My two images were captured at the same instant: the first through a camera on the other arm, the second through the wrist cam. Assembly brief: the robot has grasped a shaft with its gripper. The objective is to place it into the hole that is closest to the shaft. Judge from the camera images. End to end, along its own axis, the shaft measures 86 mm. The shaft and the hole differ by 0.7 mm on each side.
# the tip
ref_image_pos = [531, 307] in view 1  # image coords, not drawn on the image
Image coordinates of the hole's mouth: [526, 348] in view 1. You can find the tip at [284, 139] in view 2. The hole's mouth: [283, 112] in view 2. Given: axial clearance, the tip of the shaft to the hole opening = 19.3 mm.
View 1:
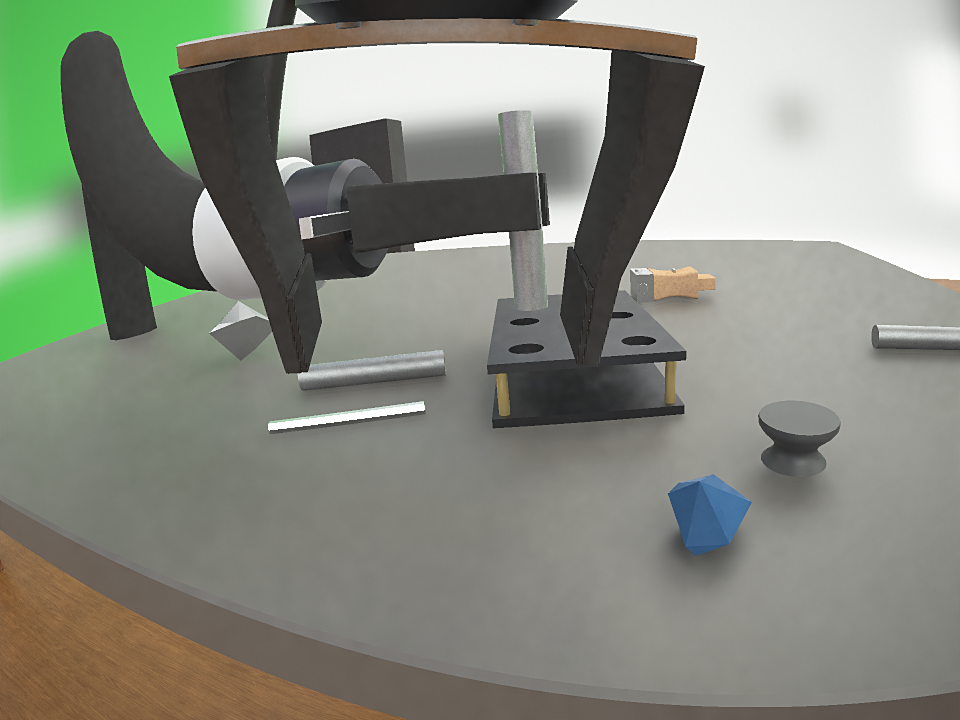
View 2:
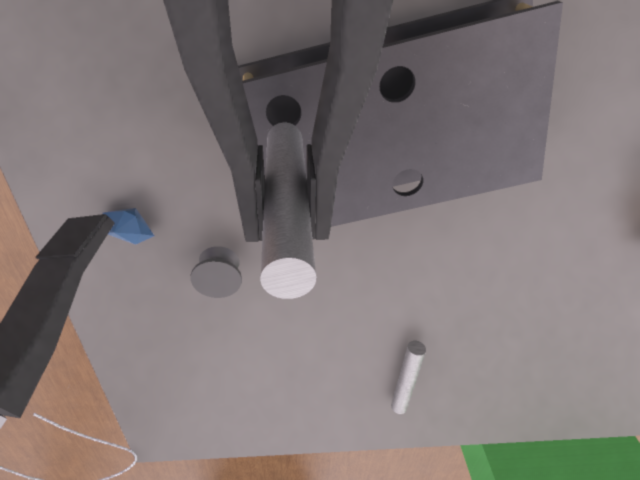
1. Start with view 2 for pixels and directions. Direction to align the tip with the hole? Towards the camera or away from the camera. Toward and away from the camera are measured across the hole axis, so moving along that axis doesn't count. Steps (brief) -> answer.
View 2: tip at [284, 139], hole at [283, 112]
View 1: tip at [531, 307], hole at [526, 348]
Let g be the gap along the axis, d the offset away from view 2's camera, and s the offset to the right in view 2
s ≈ 0.1 mm
In view 2 it looks 10.7 mm out along the axis: 0.37 g + 0.93 d = 10.7
In view 1 it looks 18.3 mm out along the axis: 0.96 g - 0.07 d + 0.28 s = 18.3
Solving: g = 19.3 mm, d = 3.8 mm
So: towards
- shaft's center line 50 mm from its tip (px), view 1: [522, 194]
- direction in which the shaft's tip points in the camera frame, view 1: [0.09, 0.95, 0.30]
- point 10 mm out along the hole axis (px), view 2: [283, 121]
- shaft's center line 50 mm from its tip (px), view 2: [286, 204]
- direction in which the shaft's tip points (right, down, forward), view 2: [-0.07, -0.61, 0.79]
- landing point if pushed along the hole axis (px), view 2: [284, 120]
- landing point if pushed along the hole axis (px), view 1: [534, 348]
